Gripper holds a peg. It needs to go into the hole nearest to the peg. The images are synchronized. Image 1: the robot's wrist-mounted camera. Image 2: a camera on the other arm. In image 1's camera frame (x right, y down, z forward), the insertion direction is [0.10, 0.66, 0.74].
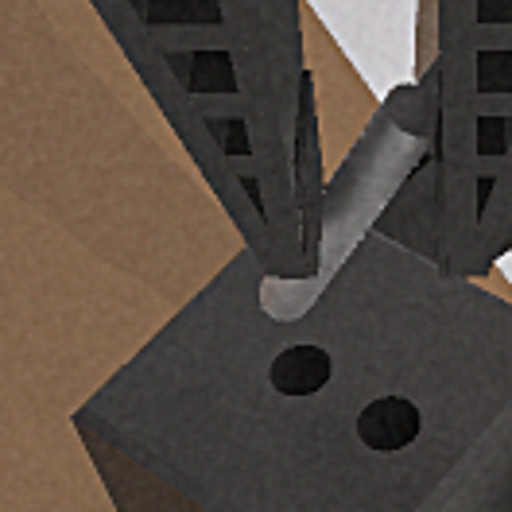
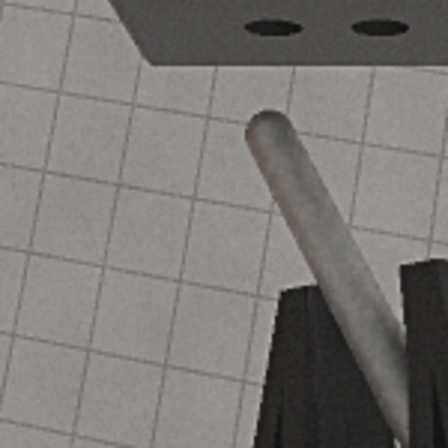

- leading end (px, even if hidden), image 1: (278, 305)
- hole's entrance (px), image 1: (301, 370)
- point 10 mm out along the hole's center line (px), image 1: (284, 313)
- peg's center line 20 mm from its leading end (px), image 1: (341, 215)
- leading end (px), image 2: (259, 114)
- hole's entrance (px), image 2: (273, 28)
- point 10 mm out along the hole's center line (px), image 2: (270, 115)
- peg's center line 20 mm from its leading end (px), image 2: (342, 274)
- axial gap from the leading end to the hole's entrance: 1.00 cm
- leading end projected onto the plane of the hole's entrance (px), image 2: (262, 27)
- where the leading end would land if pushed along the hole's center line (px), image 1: (295, 362)
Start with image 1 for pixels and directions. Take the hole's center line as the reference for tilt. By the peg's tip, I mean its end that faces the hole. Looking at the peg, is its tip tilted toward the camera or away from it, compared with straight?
away
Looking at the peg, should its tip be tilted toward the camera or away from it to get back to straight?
toward
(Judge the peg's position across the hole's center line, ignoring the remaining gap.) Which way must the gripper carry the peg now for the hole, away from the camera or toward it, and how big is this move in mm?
Toward the camera, 1.3 mm.
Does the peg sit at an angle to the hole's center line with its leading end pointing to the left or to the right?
left
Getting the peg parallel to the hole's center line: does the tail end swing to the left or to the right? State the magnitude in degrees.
left, 24 degrees
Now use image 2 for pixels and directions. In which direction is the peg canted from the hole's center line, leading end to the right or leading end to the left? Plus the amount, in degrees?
left, 28 degrees
